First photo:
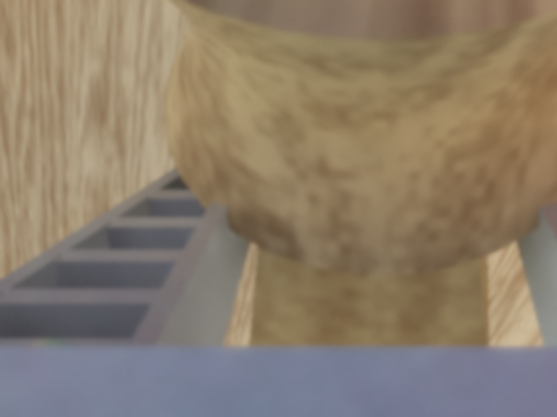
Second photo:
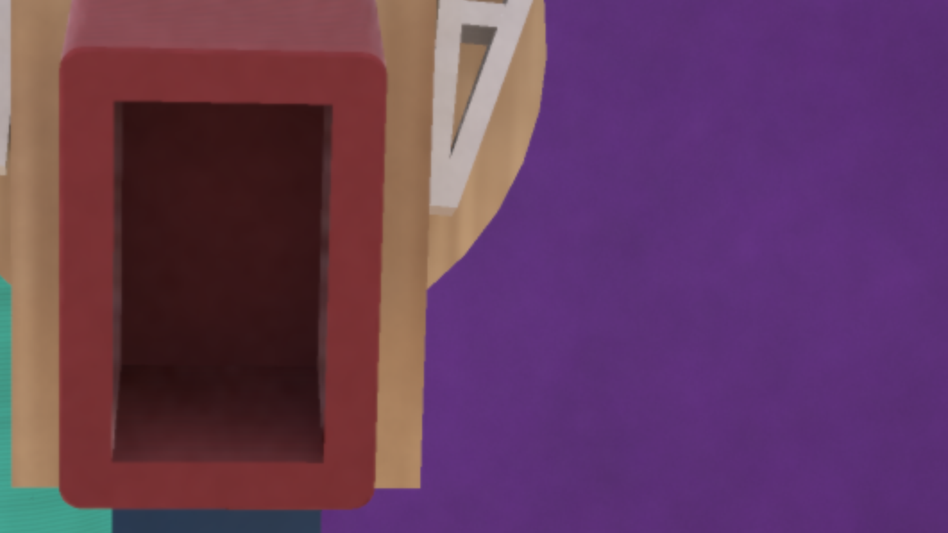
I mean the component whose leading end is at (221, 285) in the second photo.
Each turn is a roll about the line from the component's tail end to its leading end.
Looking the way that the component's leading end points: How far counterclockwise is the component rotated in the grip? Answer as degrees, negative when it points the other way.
-5
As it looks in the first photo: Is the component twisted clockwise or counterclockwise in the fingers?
clockwise
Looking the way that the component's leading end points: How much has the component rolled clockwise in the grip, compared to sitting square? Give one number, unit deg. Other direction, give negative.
+5
